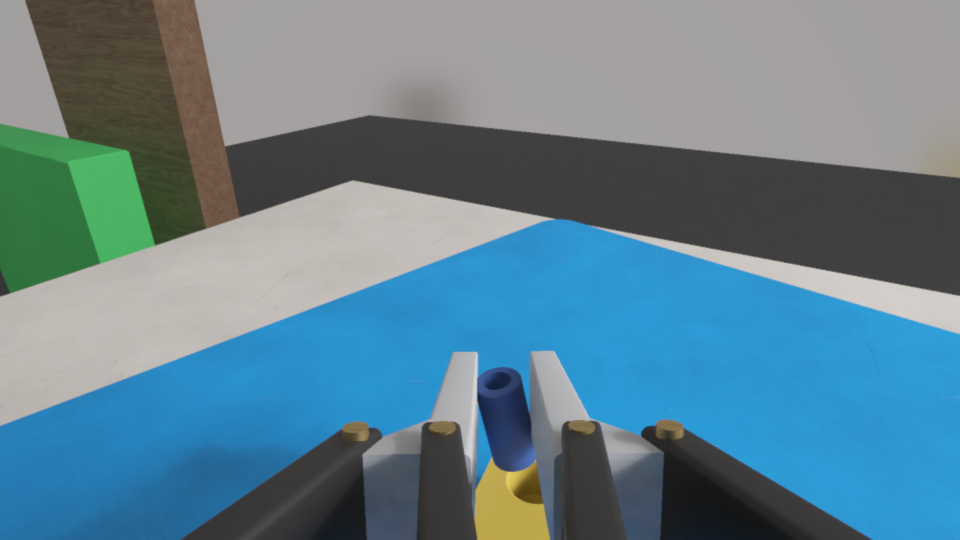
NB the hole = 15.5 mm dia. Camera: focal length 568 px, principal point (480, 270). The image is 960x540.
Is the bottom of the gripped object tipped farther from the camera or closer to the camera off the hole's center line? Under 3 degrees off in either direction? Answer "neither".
neither
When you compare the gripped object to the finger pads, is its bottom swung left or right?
right
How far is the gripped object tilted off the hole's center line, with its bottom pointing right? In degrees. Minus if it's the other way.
11
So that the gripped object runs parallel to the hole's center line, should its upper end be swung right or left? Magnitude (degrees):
11 degrees right
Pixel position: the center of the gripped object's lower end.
(515, 454)
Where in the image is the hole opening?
(535, 480)
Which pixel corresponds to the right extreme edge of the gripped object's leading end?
(537, 452)
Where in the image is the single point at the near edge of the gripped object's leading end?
(514, 471)
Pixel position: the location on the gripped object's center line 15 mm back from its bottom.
(504, 410)
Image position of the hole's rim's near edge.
(535, 502)
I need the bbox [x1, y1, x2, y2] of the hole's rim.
[507, 460, 564, 502]
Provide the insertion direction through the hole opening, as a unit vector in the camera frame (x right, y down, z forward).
[0.02, 0.91, 0.42]
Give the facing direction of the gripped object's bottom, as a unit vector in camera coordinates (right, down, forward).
[0.21, 0.89, 0.42]
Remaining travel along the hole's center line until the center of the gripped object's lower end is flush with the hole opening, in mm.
9.7 mm
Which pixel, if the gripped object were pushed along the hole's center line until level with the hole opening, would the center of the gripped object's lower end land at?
(514, 481)
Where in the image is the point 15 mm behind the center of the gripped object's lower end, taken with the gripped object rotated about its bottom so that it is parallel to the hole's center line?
(515, 409)
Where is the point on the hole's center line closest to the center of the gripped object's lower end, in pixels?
(536, 453)
